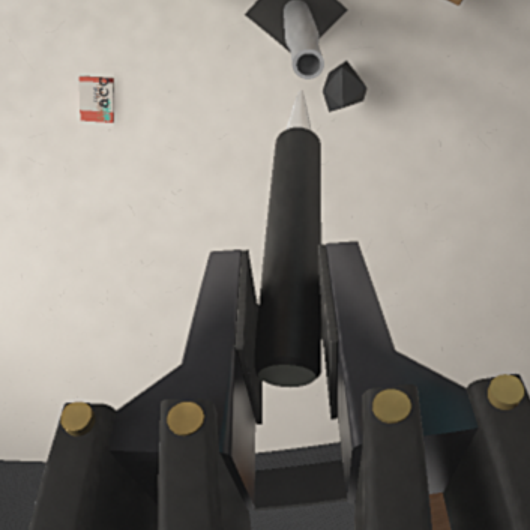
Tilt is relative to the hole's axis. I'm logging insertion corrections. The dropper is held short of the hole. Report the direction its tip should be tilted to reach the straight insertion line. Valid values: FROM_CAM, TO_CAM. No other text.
FROM_CAM
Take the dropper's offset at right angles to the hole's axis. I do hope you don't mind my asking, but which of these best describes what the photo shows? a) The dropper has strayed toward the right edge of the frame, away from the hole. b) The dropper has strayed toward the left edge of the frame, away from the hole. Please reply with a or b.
b
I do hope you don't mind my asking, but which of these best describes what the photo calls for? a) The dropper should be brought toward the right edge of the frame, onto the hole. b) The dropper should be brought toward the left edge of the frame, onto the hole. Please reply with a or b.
a
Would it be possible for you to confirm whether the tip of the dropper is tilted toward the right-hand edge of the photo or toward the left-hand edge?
It is tilted toward the right-hand edge.
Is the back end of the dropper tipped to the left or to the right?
left
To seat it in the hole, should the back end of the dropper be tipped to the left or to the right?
right
